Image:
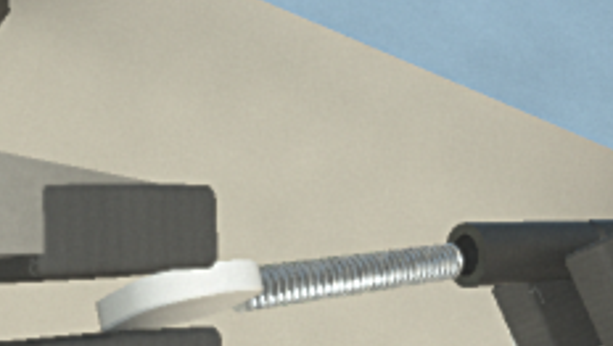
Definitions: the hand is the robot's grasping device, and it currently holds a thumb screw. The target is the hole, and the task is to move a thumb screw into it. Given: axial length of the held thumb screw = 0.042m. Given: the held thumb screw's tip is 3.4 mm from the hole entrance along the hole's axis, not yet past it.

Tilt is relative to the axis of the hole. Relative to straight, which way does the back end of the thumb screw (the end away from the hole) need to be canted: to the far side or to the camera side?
Far side
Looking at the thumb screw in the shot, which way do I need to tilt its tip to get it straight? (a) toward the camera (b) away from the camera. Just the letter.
a
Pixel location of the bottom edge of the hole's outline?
(465, 276)
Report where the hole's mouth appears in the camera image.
(465, 255)
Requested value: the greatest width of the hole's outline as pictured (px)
42 px
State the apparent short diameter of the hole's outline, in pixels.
26 px
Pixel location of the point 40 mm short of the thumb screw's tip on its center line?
(132, 304)
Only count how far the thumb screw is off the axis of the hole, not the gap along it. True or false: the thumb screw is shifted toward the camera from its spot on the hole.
True
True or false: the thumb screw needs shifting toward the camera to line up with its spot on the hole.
False
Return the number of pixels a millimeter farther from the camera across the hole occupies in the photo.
4.6
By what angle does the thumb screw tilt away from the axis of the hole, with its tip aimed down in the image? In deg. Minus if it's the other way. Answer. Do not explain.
-4
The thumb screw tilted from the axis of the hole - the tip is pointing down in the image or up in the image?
up
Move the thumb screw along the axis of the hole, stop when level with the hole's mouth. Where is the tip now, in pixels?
(471, 260)
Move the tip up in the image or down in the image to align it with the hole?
up
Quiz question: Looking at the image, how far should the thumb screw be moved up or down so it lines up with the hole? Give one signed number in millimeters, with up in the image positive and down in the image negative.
+1 mm
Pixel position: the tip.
(450, 261)
